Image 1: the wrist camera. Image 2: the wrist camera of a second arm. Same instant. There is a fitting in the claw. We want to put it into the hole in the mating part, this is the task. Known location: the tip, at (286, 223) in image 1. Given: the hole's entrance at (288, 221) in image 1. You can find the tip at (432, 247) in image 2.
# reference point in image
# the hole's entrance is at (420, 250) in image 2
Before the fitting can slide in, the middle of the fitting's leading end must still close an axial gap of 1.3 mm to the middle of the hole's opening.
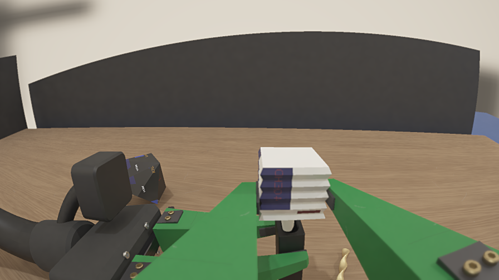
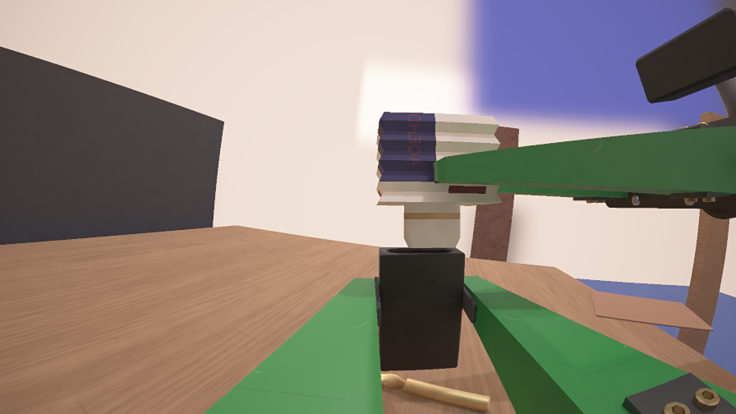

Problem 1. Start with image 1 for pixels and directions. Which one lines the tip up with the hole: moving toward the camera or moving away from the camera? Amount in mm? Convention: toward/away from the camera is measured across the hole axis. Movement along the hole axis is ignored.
away, 4 mm
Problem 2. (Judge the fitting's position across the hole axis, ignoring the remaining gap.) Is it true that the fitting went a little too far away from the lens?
No
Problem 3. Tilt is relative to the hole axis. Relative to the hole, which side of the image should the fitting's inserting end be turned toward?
Right
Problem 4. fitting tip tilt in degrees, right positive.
-4.3
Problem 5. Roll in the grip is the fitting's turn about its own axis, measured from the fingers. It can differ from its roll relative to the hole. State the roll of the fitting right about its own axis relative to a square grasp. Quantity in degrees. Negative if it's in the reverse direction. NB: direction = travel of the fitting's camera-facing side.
0.1
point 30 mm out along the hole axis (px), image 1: (288, 173)
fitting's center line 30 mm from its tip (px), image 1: (289, 173)
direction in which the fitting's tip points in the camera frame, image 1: [0.00, 0.97, 0.23]
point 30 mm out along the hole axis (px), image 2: (421, 157)
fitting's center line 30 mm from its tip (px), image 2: (431, 153)
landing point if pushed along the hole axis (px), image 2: (432, 251)
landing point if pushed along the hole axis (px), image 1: (286, 225)
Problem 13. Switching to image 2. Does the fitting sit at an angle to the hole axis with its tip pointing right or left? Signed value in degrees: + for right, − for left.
0.4
